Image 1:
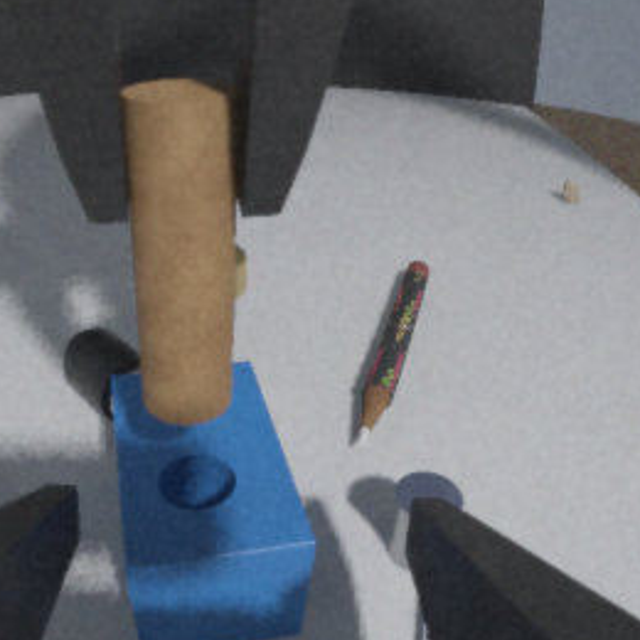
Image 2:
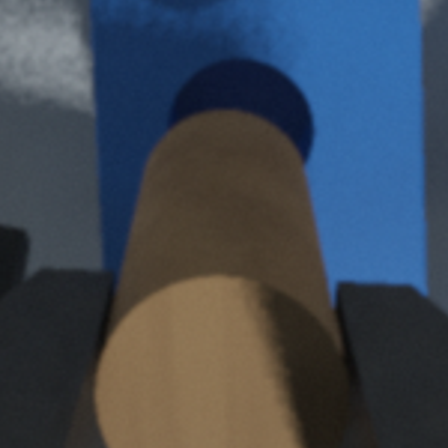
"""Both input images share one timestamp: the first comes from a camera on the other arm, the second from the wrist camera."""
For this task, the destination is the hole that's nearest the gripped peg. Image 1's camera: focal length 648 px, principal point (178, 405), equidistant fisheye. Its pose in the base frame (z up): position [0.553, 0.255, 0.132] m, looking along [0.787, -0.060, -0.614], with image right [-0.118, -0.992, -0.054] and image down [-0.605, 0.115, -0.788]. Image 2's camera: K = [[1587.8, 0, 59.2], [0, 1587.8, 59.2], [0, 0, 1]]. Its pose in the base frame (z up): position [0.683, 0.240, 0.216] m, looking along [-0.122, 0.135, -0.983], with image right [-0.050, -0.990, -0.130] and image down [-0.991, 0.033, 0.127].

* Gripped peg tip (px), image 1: (187, 396)
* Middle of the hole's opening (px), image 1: (196, 481)
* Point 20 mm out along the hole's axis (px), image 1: (193, 407)
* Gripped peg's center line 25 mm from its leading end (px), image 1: (184, 278)
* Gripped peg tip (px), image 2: (224, 191)
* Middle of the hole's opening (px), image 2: (240, 131)
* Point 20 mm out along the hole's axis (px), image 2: (236, 164)
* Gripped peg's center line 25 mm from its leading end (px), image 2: (223, 262)
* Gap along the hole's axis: 24.4 mm
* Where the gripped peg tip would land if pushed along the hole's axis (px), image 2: (230, 147)
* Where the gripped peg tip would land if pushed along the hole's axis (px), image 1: (192, 488)
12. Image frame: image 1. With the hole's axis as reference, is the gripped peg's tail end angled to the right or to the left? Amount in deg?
1° right
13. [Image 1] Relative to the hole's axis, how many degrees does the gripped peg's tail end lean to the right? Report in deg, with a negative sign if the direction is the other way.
1
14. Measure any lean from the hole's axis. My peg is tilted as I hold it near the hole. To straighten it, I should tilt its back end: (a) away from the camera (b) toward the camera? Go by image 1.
a
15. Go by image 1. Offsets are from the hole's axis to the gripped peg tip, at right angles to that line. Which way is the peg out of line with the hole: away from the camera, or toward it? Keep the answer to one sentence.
It is out of line toward the camera.
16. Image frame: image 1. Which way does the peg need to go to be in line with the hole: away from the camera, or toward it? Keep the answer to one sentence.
It needs to go away from the camera.
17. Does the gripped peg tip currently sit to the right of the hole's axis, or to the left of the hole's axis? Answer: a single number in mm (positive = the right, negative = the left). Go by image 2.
-1.1
